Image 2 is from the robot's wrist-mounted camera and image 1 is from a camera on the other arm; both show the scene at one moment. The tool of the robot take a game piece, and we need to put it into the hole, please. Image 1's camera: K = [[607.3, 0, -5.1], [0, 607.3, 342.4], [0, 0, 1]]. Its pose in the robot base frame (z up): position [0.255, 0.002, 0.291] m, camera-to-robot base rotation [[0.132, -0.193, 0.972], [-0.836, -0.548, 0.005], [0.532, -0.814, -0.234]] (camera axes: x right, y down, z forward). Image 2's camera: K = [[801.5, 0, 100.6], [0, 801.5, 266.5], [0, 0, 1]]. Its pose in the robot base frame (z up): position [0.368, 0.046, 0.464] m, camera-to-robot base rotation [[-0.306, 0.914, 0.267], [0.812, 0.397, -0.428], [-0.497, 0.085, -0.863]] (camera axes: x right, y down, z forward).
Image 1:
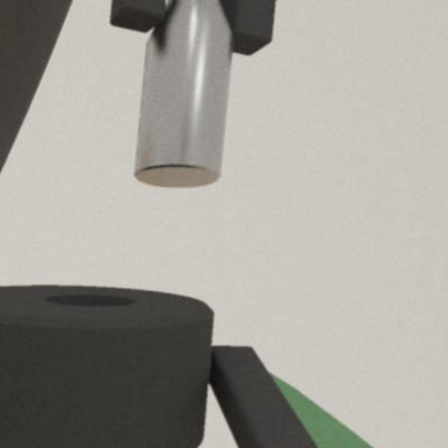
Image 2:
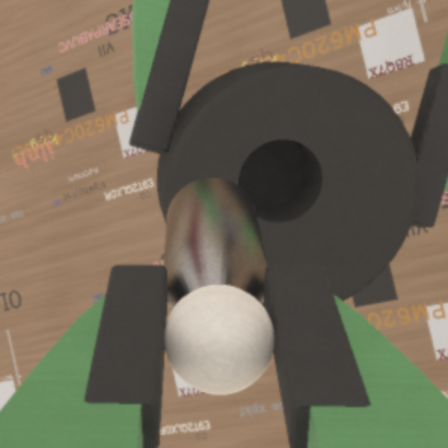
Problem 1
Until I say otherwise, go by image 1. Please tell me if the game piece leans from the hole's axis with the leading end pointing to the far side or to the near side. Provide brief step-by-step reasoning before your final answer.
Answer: If it were straight, the game piece would be seen about 94° from end-on
It's seen about 105° from end-on
Its tail end leans 105 - 94 = 11° to the far side, so its leading end points to the near side
=> Near side
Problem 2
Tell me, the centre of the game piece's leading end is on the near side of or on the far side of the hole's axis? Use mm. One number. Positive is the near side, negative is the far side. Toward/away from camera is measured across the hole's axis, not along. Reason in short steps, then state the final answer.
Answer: Image 1: leading end at (176, 178), hole at (89, 300)
Image 2: leading end at (211, 219), hole at (280, 181)
Let g be the gap along the axis, d the offset away from image 1's camera, and s the offset to the right in image 1
s ≈ 16.9 mm
In image 1 it looks 27.0 mm out along the axis: 0.99 g + 0.12 d - 0.01 s = 27.0
In image 2 it looks 14.5 mm across the axis (down is positive): 0.96 d + 0.26 s = 14.5
Solving: g = 26.2 mm, d = 10.5 mm
=> -10.5
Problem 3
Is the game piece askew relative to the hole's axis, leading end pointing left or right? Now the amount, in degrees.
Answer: 2° left
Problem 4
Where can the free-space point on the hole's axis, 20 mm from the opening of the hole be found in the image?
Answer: (93, 205)
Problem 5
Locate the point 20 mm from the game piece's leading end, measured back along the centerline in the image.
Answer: (185, 86)
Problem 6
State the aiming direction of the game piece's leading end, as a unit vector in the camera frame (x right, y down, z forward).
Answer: [-0.09, 1.00, 0.02]
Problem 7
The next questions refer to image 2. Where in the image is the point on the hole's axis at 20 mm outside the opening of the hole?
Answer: (301, 198)
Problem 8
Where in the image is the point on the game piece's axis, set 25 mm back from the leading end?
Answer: (214, 272)
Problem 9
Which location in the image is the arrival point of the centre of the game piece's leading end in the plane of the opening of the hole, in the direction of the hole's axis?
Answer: (196, 194)
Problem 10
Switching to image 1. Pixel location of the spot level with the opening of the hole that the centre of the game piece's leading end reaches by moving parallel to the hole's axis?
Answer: (168, 297)
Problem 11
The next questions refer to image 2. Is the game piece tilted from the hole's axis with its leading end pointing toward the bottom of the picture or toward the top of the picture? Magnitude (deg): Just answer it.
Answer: 9° up
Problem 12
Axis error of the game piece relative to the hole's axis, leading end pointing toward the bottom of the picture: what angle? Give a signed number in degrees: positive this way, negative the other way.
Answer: -9
